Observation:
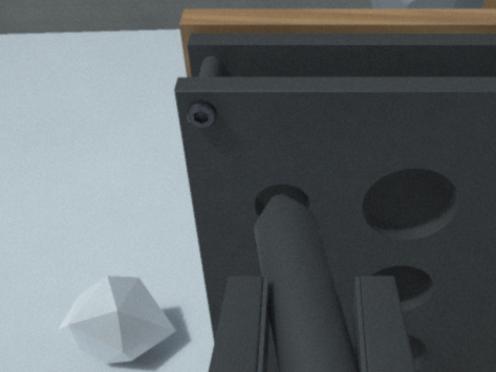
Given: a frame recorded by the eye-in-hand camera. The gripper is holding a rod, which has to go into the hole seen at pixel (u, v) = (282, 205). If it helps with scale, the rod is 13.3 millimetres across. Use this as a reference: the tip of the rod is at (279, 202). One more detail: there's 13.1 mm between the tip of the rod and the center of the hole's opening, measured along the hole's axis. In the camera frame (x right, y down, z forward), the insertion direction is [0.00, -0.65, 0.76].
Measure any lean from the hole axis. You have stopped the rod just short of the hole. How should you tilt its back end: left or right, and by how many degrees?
Left, 11°
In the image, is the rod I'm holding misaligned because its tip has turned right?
No
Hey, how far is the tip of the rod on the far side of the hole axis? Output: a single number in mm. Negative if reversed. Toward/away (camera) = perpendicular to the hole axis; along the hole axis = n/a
-13
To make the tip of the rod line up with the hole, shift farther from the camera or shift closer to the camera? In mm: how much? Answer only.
13 mm farther
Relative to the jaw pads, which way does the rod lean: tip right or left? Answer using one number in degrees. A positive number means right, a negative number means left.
-11
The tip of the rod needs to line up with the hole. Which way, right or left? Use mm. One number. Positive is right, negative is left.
+1
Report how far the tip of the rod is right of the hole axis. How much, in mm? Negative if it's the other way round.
-1
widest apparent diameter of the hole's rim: 56 px
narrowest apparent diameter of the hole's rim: 42 px
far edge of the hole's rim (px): (281, 225)
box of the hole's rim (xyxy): [254, 184, 310, 225]
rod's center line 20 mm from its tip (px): (295, 268)
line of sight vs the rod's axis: 42°
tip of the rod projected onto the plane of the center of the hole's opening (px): (281, 165)
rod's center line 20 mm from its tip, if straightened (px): (276, 270)
